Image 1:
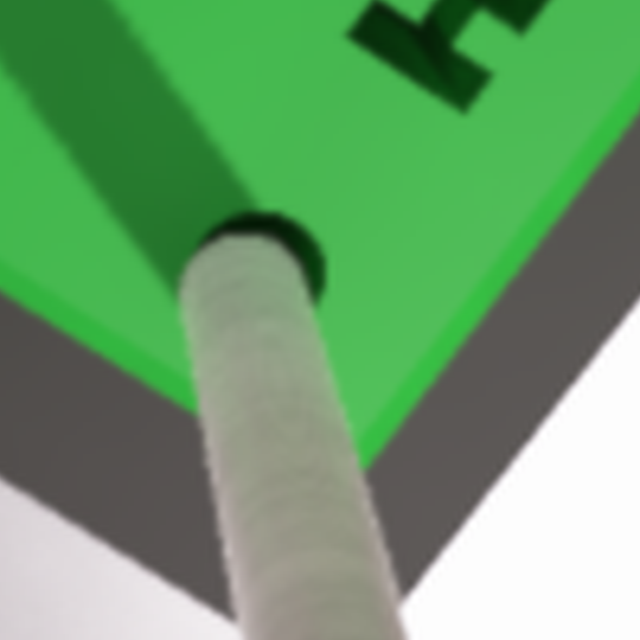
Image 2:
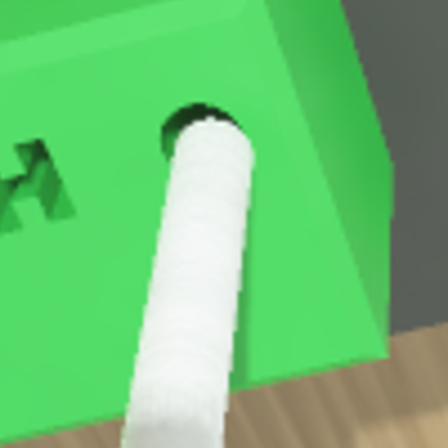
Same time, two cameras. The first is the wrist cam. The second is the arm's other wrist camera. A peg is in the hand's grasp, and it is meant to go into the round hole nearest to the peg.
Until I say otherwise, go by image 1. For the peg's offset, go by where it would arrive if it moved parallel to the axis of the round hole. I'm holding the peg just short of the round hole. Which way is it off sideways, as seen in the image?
Left.
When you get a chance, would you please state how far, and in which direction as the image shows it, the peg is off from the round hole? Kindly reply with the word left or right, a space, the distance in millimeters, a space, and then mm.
left 1.1 mm
